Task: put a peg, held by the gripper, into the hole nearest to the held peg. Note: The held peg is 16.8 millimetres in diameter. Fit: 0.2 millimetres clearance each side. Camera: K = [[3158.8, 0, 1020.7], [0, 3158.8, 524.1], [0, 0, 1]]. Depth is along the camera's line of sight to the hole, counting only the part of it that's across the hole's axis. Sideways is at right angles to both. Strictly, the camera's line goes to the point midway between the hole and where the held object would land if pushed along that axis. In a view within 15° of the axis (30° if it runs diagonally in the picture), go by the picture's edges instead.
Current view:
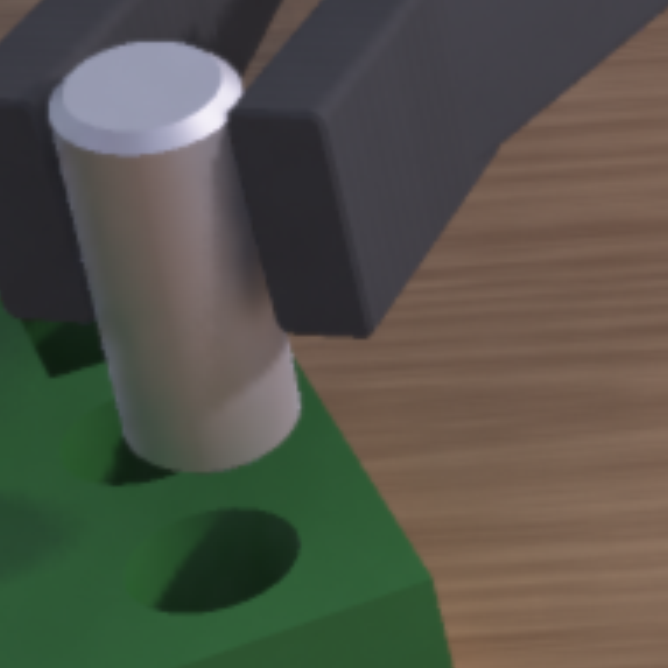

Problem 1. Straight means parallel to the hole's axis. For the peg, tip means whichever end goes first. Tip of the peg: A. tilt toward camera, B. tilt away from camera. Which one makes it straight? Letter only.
A

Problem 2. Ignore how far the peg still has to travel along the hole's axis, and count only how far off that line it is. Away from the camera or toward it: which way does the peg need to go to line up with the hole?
toward

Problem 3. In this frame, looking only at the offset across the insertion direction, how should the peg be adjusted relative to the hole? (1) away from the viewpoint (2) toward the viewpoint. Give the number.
2

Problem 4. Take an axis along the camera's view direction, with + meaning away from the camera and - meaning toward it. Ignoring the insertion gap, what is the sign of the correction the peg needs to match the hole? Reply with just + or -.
-

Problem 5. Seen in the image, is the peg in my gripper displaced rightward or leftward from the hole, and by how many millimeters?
Rightward, 3.6 mm

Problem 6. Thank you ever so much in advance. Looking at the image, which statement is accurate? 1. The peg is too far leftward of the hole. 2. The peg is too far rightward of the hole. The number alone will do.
2

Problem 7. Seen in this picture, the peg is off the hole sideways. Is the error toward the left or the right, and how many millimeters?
Toward the right, 3.6 mm

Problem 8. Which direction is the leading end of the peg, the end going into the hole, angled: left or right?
left

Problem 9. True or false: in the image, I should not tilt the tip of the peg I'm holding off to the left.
True
